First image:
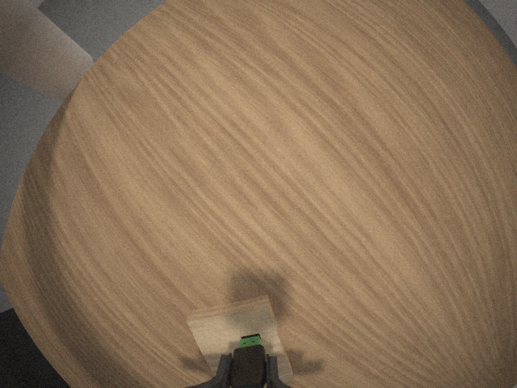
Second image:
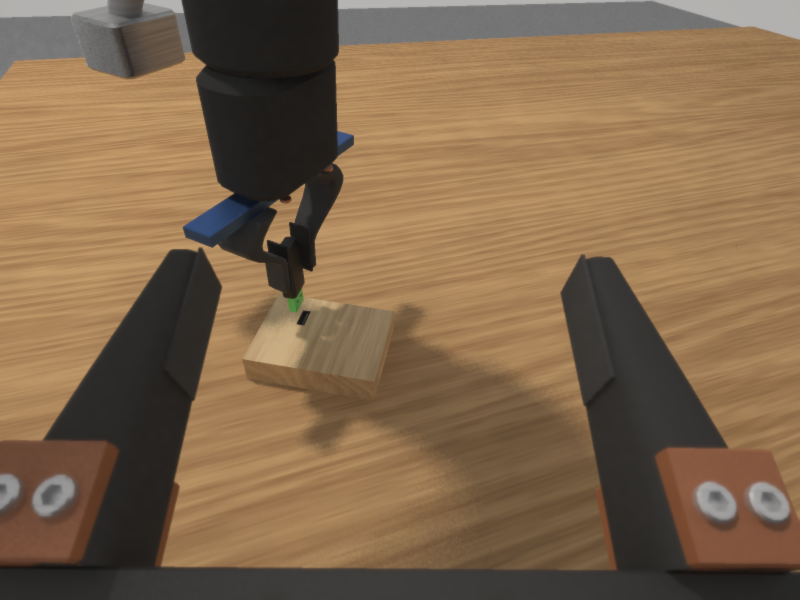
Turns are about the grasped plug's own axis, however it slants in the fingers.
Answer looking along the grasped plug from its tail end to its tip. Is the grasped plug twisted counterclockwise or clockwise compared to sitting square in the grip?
Counterclockwise
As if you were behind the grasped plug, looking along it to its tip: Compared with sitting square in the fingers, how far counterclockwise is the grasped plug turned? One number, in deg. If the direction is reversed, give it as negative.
15.4
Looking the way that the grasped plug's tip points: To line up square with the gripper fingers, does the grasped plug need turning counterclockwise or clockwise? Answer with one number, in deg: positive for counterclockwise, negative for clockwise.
-15.4
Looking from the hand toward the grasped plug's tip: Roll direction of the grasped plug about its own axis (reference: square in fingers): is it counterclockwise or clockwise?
Counterclockwise
